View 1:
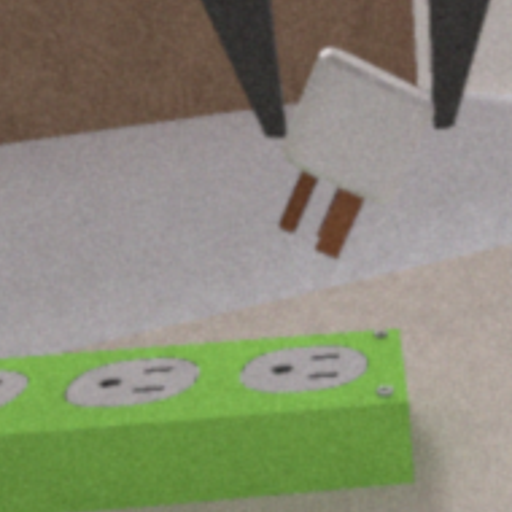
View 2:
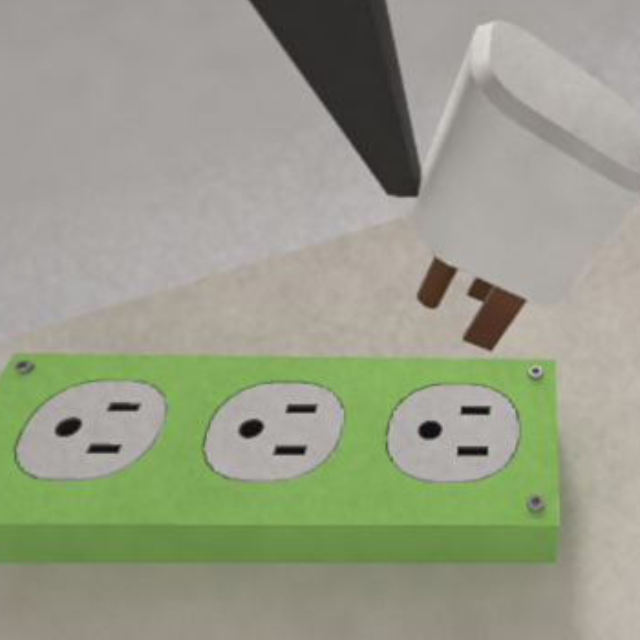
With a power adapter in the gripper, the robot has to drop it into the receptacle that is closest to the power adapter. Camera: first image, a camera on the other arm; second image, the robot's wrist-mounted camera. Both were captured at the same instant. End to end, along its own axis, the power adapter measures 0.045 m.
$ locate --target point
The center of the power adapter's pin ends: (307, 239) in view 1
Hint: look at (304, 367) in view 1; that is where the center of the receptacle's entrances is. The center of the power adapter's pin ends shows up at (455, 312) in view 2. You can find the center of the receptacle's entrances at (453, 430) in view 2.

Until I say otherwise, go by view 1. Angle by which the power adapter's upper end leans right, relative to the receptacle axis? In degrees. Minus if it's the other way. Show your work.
Tip at (307, 239)
30 mm back along its center line: (355, 131)
If it were straight, that would be at (295, 119)
The difference has a component of 58.7 px right
At about 4.12 px/mm, that's 58.7 / 4.12 = 14.2 mm
Its upper end leans asin(14.2 / 30) = 28° that way, so its tip points left
Answer: 28

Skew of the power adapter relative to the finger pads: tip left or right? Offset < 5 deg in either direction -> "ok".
left

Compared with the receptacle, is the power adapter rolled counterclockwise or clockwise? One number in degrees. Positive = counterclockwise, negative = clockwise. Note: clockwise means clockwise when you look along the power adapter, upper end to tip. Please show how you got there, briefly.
Across its tip, its midline runs from (277, 226) to (337, 252)
Matched to the receptacle, that would run from (277, 226) to (337, 252)
So it's rolled about 0°
Answer: 0

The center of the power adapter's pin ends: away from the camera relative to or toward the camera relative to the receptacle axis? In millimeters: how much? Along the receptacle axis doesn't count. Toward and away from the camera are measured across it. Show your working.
View 1: tip at (307, 239), receptacle at (304, 367)
View 2: tip at (455, 312), receptacle at (453, 430)
Let g be the gap along the axis, d the offset away from view 1's camera, and s the offset to the right in view 1
s ≈ 4.4 mm
In view 1 it looks 32.5 mm out along the axis: 0.93 g + 0.38 d = 32.5
In view 2 it looks 23.3 mm out along the axis: 0.61 g + 0.79 d - 0.12 s = 23.3
Solving: g = 33.0 mm, d = 4.6 mm
Answer: 4.6 mm away

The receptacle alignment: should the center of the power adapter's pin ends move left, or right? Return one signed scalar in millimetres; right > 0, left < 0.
-4.4

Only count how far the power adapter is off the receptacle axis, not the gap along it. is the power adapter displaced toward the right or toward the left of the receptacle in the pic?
toward the right
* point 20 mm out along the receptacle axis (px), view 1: (296, 295)
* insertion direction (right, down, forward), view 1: [0.04, 0.93, 0.37]
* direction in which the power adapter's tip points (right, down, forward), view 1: [-0.44, 0.84, 0.31]
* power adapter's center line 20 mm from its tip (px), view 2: (498, 236)
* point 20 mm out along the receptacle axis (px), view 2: (442, 375)
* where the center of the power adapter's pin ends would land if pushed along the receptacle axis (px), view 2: (470, 414)
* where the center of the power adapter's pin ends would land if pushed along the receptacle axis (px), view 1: (320, 359)
